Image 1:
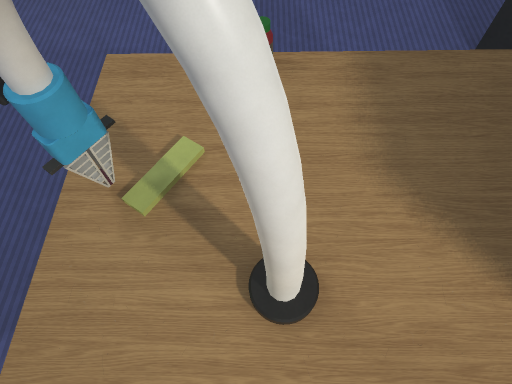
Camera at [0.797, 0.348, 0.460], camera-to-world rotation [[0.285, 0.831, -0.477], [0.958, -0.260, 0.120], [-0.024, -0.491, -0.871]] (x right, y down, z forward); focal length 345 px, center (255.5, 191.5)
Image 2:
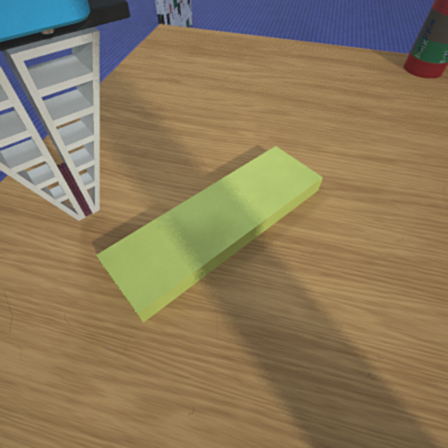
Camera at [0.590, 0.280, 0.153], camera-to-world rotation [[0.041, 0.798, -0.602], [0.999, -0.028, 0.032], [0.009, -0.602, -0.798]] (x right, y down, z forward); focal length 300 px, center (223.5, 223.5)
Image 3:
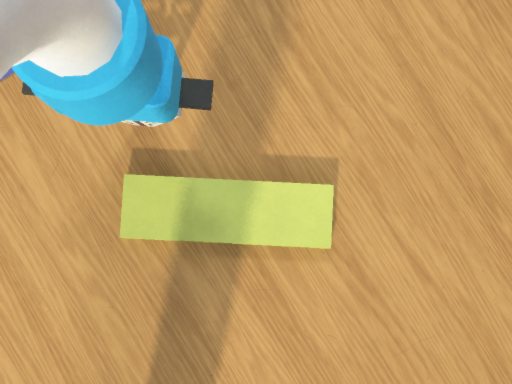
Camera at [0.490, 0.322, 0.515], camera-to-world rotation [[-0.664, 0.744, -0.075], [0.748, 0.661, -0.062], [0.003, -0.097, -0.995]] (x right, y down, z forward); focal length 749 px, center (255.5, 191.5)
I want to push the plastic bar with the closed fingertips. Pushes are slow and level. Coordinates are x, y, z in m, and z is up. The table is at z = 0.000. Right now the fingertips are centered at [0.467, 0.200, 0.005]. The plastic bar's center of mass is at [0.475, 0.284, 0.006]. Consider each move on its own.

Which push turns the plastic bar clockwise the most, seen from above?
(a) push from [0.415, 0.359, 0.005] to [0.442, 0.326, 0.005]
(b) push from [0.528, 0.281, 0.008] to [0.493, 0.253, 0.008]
(b)

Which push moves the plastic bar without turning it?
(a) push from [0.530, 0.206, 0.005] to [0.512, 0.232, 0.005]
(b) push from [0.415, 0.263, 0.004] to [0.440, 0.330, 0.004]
(a)

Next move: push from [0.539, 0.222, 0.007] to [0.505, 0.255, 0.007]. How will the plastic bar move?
It slides along with almost no turn.
